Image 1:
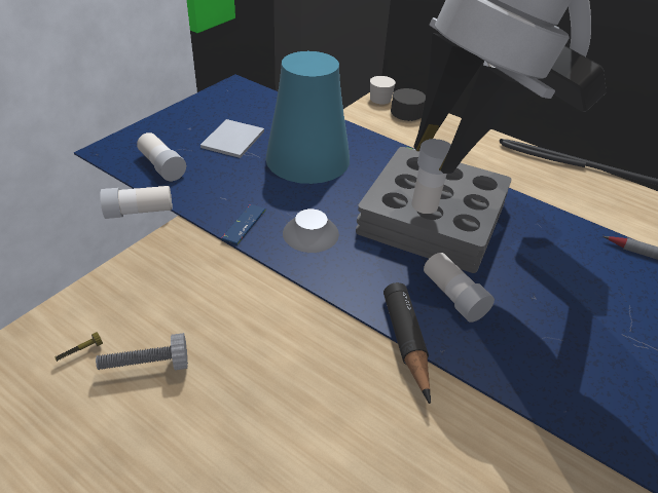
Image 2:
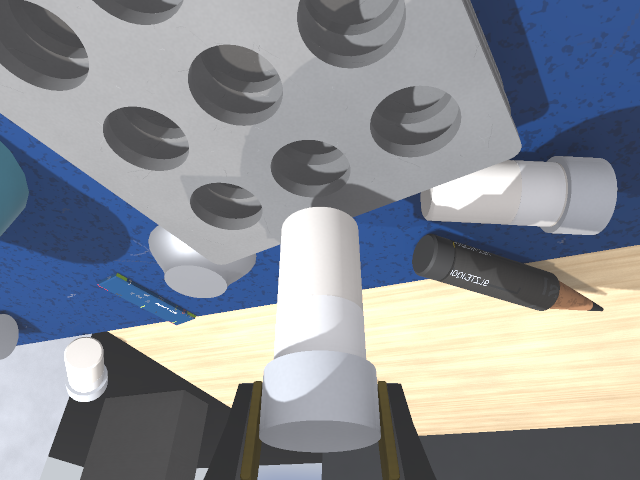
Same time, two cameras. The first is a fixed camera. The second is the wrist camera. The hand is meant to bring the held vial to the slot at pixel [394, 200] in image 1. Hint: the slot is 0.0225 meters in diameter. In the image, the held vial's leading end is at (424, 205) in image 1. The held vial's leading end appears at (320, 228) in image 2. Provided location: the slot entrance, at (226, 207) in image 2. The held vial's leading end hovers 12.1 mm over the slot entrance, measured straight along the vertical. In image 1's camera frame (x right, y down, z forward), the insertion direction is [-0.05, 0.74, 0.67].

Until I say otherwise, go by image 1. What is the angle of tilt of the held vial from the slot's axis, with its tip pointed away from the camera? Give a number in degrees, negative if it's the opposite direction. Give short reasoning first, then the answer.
If it were straight, the held vial would be seen about 53° from end-on
It's seen about 51° from end-on
Its back end leans 53 - 51 = 2° towards the camera, so its tip points away from the camera
So: +2
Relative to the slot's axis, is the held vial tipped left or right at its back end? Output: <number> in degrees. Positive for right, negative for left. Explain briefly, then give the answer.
Tip at (424, 205)
50 mm back along its center line: (436, 155)
If it were straight, that would be at (434, 154)
The difference has a component of 1.7 px right
At about 1.33 px/mm, that's 1.7 / 1.33 = 1.3 mm
Its back end leans asin(1.3 / 50) = 1° that way, so its tip points left
So: +1
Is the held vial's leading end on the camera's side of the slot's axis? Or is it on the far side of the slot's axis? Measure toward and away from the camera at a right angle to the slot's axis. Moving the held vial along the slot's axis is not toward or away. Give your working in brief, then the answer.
Image 1: tip at (424, 205), slot at (394, 200)
Image 2: tip at (320, 228), slot at (226, 207)
Let g be the gap along the axis, d the offset away from image 1's camera, and s the offset to the right in image 1
s ≈ 25.2 mm
In image 1 it looks -1.1 mm out along the axis: 0.8 g + 0.6 d - 0.02 s = -1.1
In image 2 it looks 26.7 mm across the axis (right is positive): -0.89 d + 0.46 s = 26.7
Solving: g = 12.0 mm, d = -17.0 mm
So: camera's side
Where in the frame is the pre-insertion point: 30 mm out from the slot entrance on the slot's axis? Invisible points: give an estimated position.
(399, 171)
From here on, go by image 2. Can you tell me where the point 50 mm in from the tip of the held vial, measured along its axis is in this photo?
(320, 406)
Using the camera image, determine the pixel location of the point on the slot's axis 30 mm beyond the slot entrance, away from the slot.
(208, 290)
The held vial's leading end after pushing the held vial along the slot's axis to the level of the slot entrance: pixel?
(321, 197)
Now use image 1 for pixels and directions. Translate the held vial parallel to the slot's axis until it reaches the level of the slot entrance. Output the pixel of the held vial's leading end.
(422, 217)
